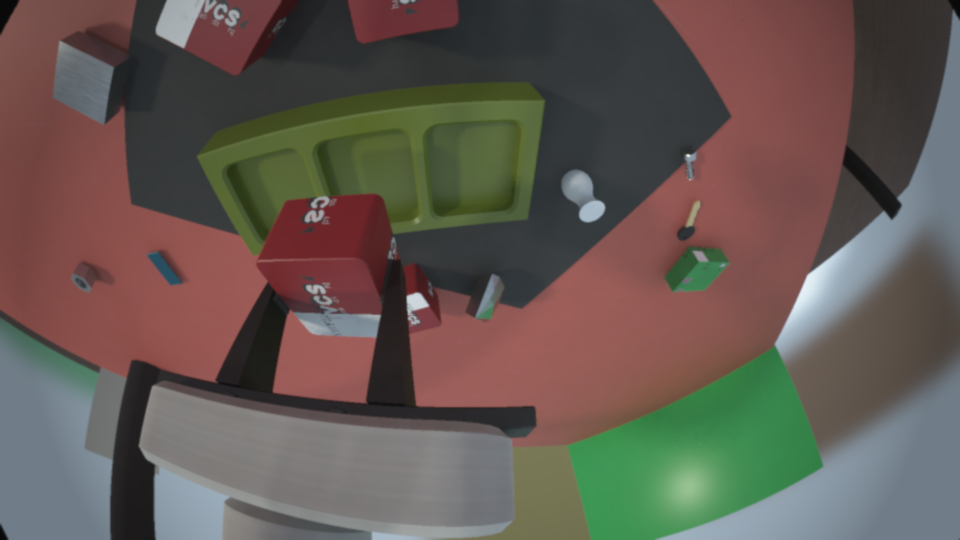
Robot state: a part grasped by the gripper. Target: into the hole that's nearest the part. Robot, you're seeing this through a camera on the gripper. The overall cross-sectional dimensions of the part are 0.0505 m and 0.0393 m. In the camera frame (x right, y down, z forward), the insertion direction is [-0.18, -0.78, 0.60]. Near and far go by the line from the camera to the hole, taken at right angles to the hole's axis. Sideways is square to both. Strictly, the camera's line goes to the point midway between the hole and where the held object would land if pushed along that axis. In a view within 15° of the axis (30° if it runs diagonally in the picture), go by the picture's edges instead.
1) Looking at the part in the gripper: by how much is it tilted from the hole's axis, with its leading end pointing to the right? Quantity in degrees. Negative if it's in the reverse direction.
8

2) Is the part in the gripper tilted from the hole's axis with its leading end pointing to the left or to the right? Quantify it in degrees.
right, 8°

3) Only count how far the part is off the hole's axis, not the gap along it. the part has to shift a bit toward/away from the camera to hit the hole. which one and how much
away, 3.2 mm

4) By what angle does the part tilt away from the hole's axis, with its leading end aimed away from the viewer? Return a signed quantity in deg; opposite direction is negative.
-5

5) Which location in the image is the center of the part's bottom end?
(348, 244)

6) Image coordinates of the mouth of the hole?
(370, 186)

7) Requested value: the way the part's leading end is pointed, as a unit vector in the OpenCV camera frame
[-0.01, -0.82, 0.57]

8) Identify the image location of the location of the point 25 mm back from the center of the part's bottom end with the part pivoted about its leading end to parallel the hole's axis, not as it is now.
(342, 295)

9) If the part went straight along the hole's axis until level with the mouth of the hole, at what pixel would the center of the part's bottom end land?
(358, 179)
